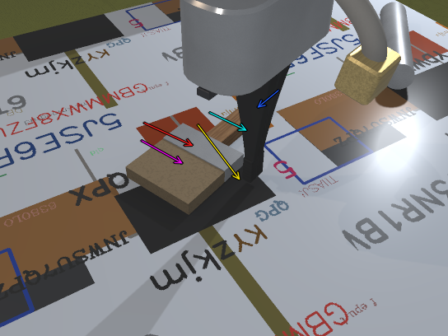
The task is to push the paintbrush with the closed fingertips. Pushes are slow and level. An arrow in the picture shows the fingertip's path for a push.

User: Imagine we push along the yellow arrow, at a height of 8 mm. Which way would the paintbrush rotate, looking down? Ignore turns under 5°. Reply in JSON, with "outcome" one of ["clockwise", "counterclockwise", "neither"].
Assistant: {"outcome": "clockwise"}
